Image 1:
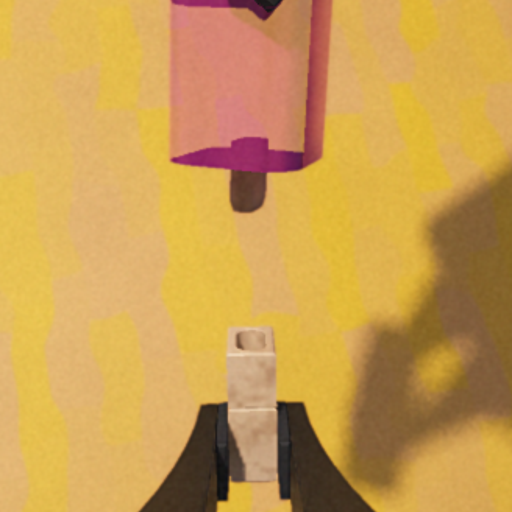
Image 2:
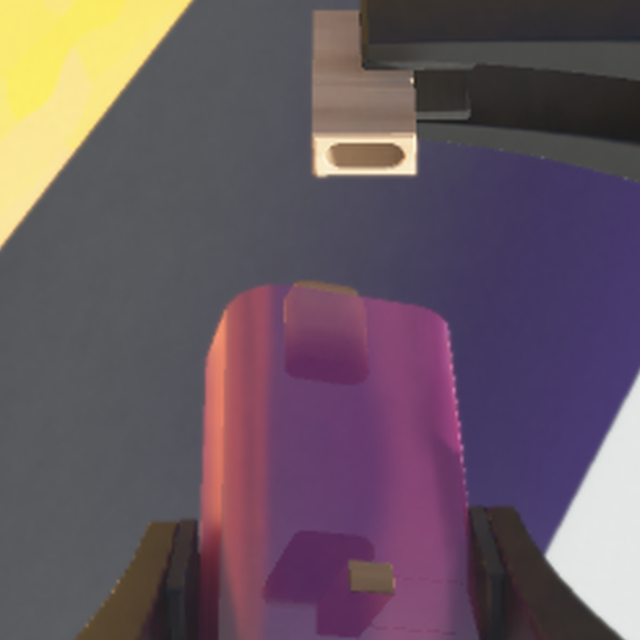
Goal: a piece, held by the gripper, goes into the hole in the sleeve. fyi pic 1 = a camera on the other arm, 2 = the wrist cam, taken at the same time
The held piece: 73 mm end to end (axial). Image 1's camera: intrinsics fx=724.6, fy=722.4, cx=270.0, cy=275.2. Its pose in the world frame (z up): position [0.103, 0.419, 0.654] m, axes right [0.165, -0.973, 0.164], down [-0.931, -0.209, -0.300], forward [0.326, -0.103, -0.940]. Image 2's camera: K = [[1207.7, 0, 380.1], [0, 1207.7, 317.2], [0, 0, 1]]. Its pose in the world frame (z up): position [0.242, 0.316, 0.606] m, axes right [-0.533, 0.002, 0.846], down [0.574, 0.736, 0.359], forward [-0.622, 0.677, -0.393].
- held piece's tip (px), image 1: [247, 208]
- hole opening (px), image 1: [250, 338]
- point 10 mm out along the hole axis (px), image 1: [249, 282]
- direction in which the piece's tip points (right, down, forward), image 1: [-0.04, 0.95, 0.30]
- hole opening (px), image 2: [364, 156]
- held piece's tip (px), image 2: [324, 292]
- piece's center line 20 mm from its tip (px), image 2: [329, 434]
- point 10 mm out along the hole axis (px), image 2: [365, 216]
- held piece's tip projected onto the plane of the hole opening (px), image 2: [324, 157]
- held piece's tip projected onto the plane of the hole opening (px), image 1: [250, 328]
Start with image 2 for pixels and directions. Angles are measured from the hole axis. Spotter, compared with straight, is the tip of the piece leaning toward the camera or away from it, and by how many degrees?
Away from the camera, 3°
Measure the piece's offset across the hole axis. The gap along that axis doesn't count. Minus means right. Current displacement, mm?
5.3 mm
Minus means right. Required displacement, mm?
-5.3 mm
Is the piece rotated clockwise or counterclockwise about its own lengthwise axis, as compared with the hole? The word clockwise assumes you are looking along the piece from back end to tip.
clockwise
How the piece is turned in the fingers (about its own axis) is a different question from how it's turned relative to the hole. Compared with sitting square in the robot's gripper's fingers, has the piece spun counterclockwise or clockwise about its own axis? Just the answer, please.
clockwise
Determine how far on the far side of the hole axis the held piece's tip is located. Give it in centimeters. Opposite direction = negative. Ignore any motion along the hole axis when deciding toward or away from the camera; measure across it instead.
0.01
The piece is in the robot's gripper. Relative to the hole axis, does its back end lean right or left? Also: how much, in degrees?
2° right
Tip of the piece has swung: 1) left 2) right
1
